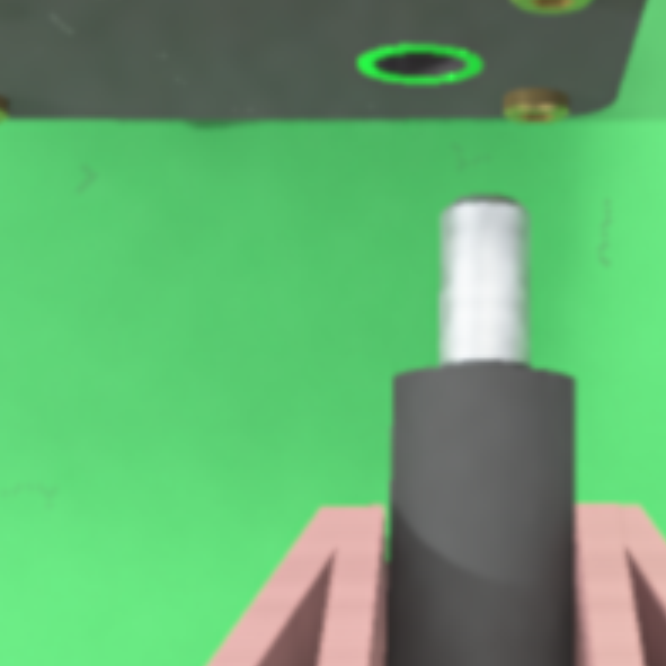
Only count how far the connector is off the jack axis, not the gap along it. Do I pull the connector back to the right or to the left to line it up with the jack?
left

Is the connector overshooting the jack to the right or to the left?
right

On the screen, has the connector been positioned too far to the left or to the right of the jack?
It has been positioned too far to the right.

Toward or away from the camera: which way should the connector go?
Toward the camera

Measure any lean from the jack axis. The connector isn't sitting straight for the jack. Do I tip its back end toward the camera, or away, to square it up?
Away

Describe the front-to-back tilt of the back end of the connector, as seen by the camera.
Leaning toward the camera
